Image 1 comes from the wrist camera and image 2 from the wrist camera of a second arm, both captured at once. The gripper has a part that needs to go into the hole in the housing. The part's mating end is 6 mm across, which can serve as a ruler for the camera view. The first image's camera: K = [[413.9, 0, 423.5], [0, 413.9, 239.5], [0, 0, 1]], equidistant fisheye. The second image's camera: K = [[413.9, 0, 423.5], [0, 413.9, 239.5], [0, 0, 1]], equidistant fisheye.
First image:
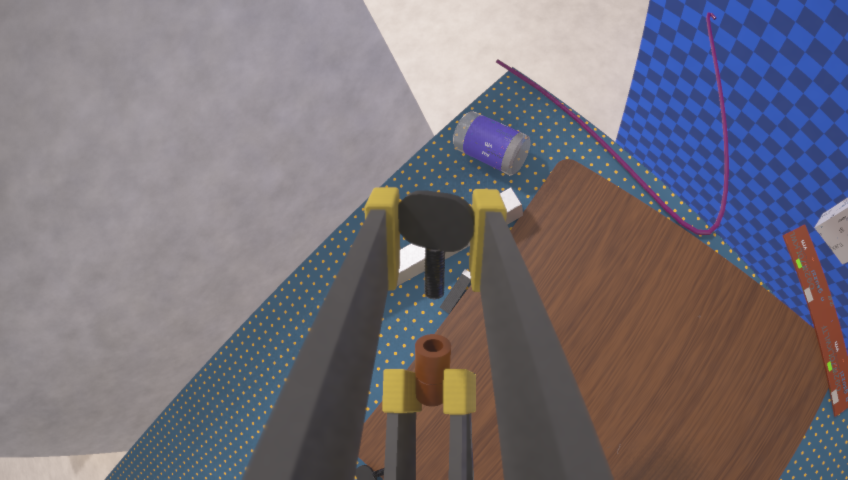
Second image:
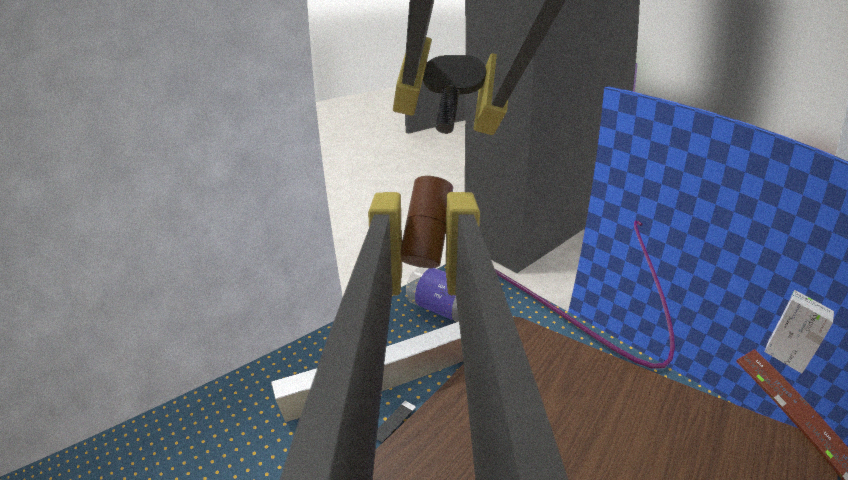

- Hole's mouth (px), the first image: (433, 345)
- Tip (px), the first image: (434, 294)
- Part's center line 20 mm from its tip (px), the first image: (435, 233)
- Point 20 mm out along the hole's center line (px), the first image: (434, 294)
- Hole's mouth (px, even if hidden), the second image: (433, 185)
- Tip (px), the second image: (444, 129)
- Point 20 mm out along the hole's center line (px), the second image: (444, 129)
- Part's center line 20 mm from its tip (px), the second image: (452, 82)
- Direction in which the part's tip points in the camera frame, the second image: [-0.17, 0.94, -0.31]
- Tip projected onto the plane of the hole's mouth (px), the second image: (433, 185)
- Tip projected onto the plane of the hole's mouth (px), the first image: (433, 345)
